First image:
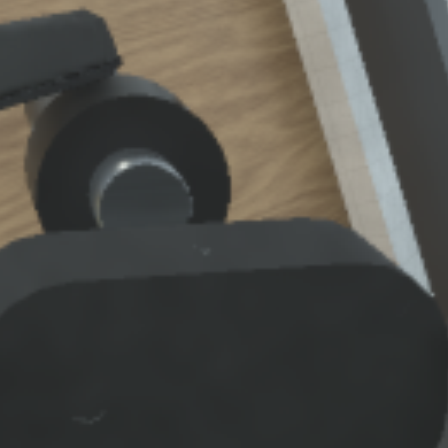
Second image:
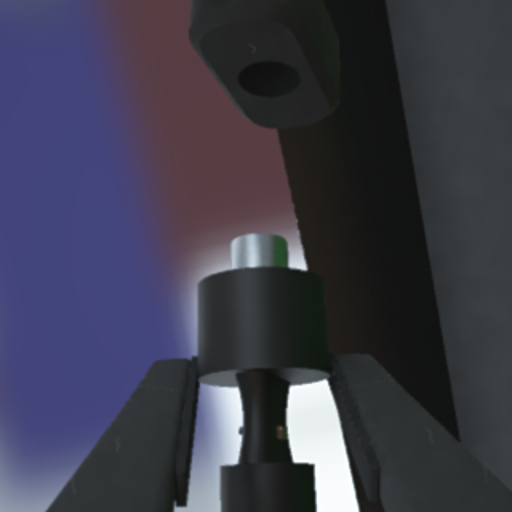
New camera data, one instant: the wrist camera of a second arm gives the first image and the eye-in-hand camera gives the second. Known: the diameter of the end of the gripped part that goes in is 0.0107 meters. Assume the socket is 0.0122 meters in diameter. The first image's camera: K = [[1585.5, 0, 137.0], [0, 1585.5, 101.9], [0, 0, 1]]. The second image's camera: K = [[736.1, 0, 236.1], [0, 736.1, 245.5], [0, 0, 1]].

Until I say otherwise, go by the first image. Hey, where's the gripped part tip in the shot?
[144, 208]
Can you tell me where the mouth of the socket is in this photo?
[169, 335]
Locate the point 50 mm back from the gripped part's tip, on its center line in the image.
[92, 127]
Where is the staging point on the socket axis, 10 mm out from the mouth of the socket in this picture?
[145, 300]
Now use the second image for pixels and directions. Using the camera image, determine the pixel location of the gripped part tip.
[259, 242]
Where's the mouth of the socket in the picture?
[269, 79]
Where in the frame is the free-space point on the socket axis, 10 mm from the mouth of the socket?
[268, 124]
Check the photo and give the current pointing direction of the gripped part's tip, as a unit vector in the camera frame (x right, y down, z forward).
[-0.02, -0.95, 0.32]
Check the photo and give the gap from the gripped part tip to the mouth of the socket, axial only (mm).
31.8 mm
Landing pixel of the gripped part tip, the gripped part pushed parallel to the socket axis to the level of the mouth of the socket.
[262, 95]
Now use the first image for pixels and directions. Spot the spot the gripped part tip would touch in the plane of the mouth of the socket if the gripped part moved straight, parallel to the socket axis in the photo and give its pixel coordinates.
[219, 300]
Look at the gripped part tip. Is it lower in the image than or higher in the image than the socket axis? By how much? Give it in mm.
higher, 3.0 mm
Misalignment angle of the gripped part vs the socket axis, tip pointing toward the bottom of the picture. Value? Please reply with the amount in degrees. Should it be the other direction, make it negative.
-2
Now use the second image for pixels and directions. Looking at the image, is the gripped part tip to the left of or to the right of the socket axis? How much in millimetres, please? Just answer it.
left, 1.1 mm
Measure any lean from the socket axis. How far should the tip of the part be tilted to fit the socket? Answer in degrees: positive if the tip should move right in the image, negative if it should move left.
+3°
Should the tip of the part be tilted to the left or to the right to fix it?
The tip should be tilted to the right.
